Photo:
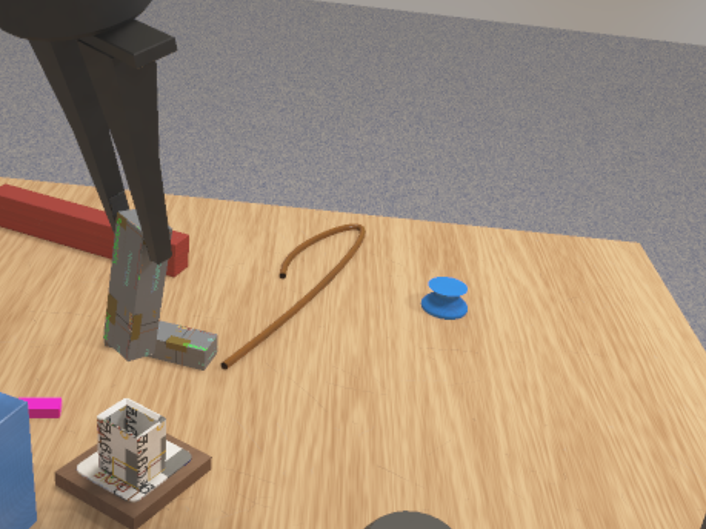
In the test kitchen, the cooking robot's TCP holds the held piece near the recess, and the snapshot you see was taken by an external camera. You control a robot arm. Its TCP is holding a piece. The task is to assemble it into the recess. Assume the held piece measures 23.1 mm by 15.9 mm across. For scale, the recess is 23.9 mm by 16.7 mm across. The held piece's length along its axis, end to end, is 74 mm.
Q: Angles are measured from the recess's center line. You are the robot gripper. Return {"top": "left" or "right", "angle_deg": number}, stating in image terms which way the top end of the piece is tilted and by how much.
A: {"top": "right", "angle_deg": 6.4}
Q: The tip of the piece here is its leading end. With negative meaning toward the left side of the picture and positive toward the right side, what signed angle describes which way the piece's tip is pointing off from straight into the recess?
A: -6.4°
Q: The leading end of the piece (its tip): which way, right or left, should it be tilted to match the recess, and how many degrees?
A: Right, 6.4°
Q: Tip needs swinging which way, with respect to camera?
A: Toward the camera.
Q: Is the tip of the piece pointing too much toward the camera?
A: No
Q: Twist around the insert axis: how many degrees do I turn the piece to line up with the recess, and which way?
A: 13.7°, counterclockwise
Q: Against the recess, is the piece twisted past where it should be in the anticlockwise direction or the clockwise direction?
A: clockwise
